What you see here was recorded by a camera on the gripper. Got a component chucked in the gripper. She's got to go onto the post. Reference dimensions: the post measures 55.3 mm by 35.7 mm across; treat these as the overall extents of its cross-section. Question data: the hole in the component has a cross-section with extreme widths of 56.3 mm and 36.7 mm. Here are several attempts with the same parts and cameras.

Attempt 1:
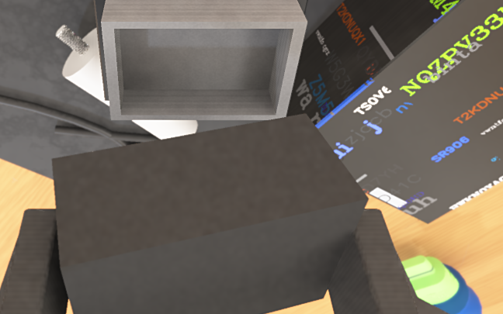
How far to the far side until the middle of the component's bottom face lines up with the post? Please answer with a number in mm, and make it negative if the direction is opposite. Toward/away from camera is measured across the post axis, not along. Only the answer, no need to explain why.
-12.5

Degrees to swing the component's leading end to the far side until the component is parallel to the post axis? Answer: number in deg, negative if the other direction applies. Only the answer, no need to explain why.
+1.3

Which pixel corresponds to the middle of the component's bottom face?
[183, 190]

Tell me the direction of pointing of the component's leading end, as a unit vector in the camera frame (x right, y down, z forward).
[-0.24, -0.61, 0.75]

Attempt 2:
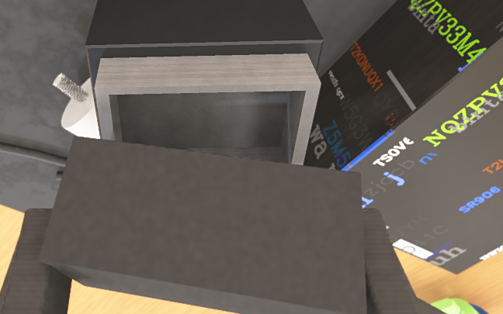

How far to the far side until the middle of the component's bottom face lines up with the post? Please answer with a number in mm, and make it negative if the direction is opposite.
-2.6

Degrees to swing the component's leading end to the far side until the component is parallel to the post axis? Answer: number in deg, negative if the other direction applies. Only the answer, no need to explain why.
+22.3

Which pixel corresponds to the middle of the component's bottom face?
[209, 183]

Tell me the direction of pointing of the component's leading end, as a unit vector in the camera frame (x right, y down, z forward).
[0.17, -0.86, 0.48]

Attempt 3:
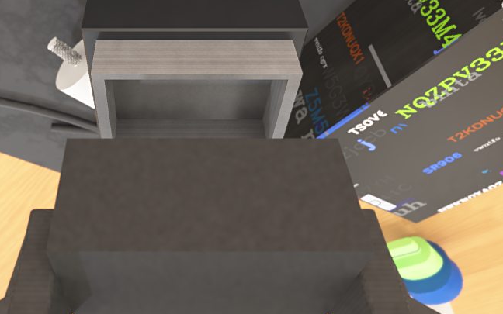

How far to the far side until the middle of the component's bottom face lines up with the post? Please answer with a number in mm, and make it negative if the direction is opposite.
0.0

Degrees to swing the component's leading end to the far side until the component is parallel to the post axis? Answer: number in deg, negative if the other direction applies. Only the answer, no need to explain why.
0.0

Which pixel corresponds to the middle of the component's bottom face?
[197, 186]

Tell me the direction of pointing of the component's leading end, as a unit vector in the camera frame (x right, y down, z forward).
[0.00, -0.72, 0.69]
